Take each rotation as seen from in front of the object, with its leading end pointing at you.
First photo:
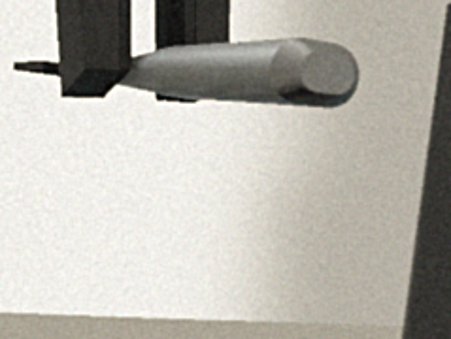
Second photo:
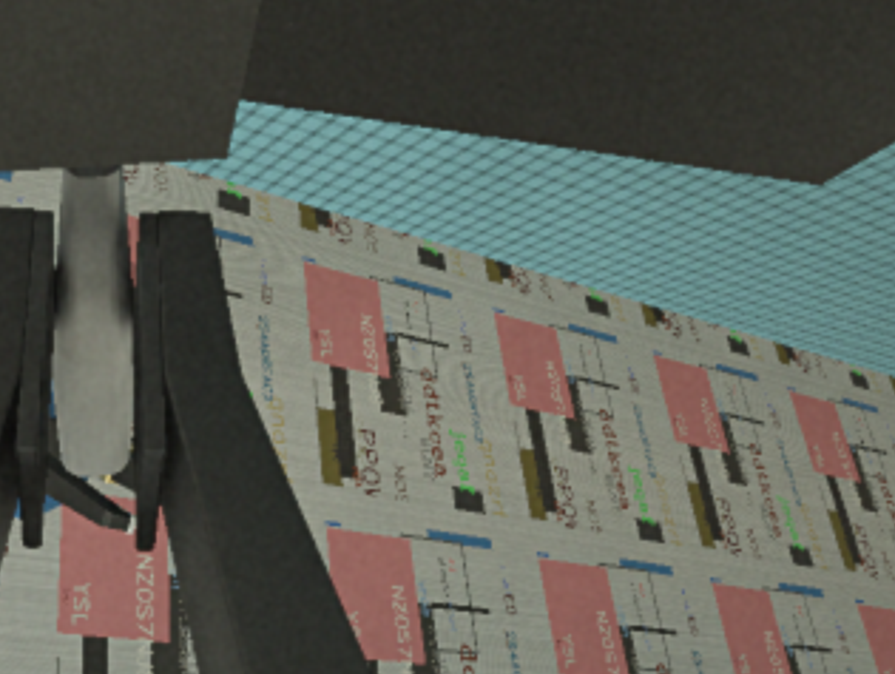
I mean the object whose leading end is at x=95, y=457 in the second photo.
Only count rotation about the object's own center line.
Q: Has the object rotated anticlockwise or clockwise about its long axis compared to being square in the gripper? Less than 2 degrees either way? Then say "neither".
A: Clockwise
